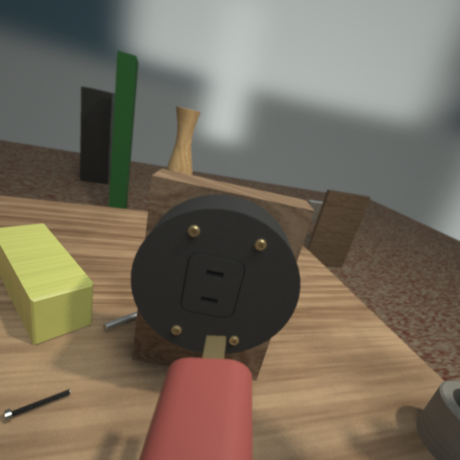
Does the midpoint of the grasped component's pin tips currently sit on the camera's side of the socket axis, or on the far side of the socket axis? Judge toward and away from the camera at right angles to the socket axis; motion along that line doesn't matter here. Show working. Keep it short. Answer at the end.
Leading end at (216, 351), socket at (211, 287)
Gap along the axis ≈ 23.6 mm
Pushed straight in, it lands at (220, 307)
Its miss has a component of 19.4 px away from the camera
Scale that way ≈ 2.05 px/mm
Offset = 19.4 / 2.05 = 9.5 mm
So: Far side
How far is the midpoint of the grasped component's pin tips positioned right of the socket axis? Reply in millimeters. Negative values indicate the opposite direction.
+4.6
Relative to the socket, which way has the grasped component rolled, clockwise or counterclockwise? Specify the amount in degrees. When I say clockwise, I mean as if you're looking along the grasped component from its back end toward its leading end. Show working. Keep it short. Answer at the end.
Across its leading end, its midline runs from (207, 350) to (226, 351)
Matched to the socket, that would run from (207, 349) to (226, 353)
So it's rolled about 12° counterclockwise
So: Counterclockwise, 12°
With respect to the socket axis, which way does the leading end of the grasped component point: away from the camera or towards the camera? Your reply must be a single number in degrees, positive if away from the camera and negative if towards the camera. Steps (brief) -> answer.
Leading end at (216, 351)
30 mm back along its center line: (203, 449)
If it were straight, that would be at (208, 447)
The difference has a component of 2.0 px away from the camera
At about 2.67 px/mm, that's 2.0 / 2.67 = 0.7 mm
Its back end leans asin(0.7 / 30) = 1° that way, so its leading end points towards the camera
So: -1
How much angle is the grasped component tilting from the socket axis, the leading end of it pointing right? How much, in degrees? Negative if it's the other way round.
+2
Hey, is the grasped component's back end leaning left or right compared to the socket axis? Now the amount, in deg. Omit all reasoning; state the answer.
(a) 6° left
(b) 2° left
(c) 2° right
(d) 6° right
b
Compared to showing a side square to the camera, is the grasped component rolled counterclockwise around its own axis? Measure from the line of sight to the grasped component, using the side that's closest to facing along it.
Yes
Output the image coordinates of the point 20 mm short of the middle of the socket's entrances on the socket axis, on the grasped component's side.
(206, 320)
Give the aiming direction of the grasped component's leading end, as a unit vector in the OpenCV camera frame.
[0.05, -0.39, 0.92]
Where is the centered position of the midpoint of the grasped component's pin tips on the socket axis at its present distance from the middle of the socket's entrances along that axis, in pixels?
(205, 327)
